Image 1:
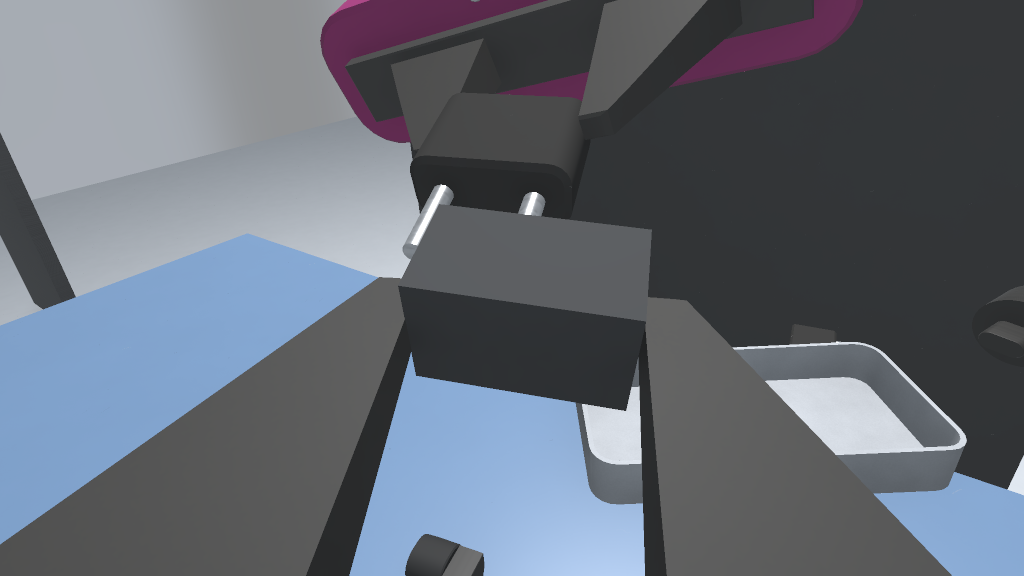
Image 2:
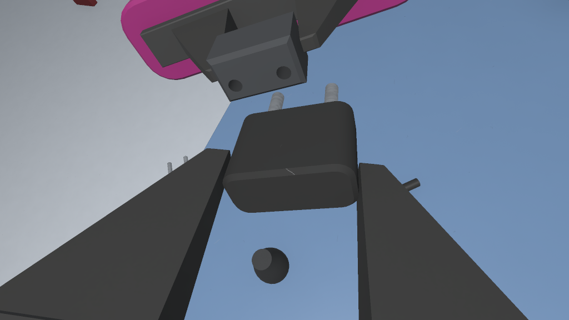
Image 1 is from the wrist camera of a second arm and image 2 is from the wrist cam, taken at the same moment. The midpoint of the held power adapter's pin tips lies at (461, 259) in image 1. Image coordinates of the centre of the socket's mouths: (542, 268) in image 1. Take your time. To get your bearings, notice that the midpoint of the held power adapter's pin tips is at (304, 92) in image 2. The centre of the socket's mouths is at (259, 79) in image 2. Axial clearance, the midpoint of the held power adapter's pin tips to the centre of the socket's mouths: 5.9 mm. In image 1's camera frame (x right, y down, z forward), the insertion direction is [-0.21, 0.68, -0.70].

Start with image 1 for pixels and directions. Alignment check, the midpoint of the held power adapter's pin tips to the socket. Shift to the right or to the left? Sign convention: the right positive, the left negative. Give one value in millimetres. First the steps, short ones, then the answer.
Tip at (461, 259), socket at (542, 268)
Gap along the axis ≈ 5.9 mm
Pushed straight in, it lands at (452, 281)
Its miss has a component of 80.6 px to the left
Scale that way ≈ 5.97 px/mm
Offset = 80.6 / 5.97 = 13.5 mm
Final answer: 13.5

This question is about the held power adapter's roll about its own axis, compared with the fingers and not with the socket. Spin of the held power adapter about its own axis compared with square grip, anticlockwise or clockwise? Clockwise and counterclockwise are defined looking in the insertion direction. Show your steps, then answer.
Across its tip, its midline runs from (402, 253) to (524, 266)
Square in the fingers, that would run from (408, 265) to (520, 253)
So it's rolled about 16° anticlockwise
Final answer: Anticlockwise

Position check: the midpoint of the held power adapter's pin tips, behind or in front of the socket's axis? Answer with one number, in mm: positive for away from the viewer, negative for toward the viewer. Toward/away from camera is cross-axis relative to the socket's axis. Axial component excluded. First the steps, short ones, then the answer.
Image 1: tip at (461, 259), socket at (542, 268)
Image 2: tip at (304, 92), socket at (259, 79)
Let g be the gap along the axis, d the offset away from image 1's camera, and s the offset to the right in image 1
s ≈ -13.5 mm
In image 1 it looks -2.0 mm out along the axis: 0.68 g - 0.73 d - 0.08 s = -2.0
In image 2 it looks 0.3 mm out along the axis: 0.57 g + 0.54 d + 0.62 s = 0.3
Solving: g = 6.0 mm, d = 9.8 mm
Final answer: 9.8

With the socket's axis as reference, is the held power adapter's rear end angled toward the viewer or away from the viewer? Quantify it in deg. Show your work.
Tip at (461, 259)
30 mm back along its center line: (502, 162)
If it were straight, that would be at (498, 169)
The difference has a component of 8.2 px toward the viewer
At about 3.9 px/mm, that's 8.2 / 3.9 = 2.1 mm
Its rear end leans asin(2.1 / 30) = 4° that way, so its tip points away from the viewer
Final answer: Toward, 4 deg

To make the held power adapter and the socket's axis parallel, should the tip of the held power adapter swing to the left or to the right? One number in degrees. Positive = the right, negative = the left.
1

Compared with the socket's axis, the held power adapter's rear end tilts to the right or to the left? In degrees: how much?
Right, 1 deg

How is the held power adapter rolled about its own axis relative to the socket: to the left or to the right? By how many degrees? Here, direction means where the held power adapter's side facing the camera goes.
Left, 4 deg

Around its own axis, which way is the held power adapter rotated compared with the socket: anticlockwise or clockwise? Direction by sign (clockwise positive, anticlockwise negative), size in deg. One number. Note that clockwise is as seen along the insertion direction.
4
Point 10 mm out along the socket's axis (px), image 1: (551, 230)
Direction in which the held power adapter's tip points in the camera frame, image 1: [-0.24, 0.72, -0.65]
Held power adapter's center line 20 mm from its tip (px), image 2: (298, 128)
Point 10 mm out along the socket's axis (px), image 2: (255, 96)
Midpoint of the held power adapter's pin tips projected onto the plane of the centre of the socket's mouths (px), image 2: (305, 82)
